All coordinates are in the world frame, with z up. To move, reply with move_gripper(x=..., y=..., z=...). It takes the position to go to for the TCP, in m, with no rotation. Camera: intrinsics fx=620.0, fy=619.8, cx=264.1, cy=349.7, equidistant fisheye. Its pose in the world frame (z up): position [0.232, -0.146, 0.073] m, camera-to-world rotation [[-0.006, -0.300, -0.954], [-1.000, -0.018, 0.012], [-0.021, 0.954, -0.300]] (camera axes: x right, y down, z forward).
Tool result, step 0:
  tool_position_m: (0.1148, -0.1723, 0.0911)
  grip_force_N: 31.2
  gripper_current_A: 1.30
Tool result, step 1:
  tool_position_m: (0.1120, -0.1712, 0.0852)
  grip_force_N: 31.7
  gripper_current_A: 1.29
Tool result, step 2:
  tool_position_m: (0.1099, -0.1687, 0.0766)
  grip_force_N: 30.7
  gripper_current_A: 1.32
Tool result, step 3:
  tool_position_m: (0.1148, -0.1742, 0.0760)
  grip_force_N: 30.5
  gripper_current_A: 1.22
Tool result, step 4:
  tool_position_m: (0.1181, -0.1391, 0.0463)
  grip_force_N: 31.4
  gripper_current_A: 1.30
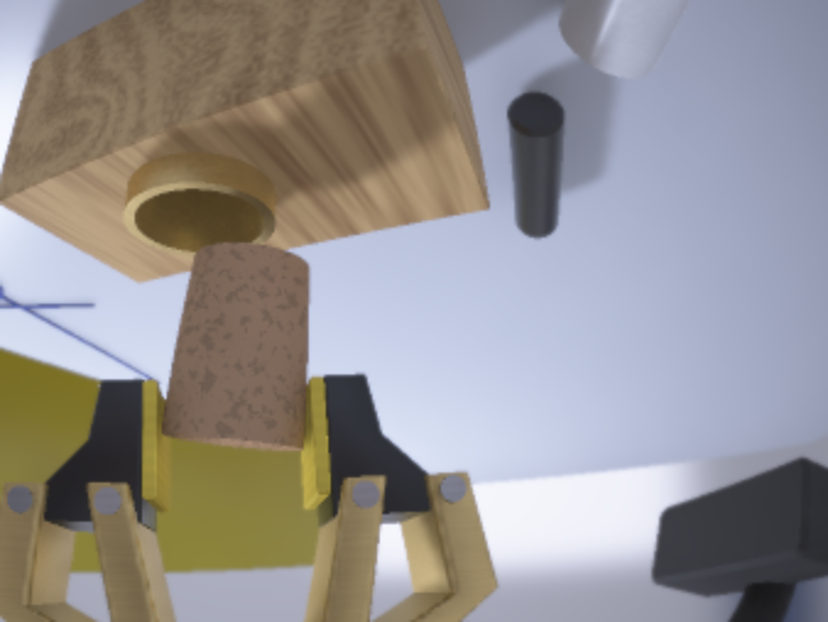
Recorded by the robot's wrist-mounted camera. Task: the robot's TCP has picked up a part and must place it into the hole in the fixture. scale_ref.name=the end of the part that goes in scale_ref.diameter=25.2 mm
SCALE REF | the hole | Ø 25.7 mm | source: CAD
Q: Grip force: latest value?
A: 31.4 N

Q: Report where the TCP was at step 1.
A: (0.1120, -0.1712, 0.0852)
